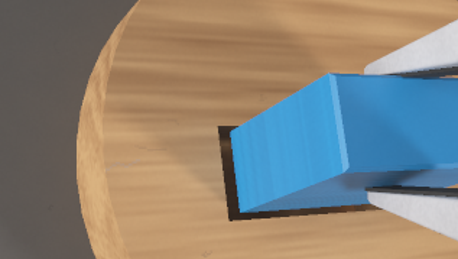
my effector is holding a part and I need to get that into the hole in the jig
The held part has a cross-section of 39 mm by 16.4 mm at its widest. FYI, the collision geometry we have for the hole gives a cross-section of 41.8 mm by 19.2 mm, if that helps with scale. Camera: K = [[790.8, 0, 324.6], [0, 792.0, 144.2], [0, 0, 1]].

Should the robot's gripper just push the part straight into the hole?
Yes. It's lined up and straight, so guide it straight in.
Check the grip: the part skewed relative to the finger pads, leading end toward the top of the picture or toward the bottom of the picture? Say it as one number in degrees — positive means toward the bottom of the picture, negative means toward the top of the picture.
+13
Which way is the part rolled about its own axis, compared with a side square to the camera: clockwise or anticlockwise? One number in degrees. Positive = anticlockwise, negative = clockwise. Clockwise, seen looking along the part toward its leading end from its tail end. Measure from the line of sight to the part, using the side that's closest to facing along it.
-17
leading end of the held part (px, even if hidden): [316, 169]
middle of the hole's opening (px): [313, 169]
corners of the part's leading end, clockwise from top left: [232, 136], [382, 134], [393, 199], [241, 209]
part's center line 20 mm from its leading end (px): [370, 147]
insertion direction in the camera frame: [-0.52, 0.24, 0.82]
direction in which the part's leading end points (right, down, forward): [-0.52, 0.24, 0.82]
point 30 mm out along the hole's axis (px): [397, 134]
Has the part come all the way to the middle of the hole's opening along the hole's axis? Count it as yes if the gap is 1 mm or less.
yes
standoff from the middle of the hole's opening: 0 mm
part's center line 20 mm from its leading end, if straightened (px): [370, 147]
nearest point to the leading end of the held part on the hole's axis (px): [313, 169]
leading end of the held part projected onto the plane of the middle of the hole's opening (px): [316, 169]
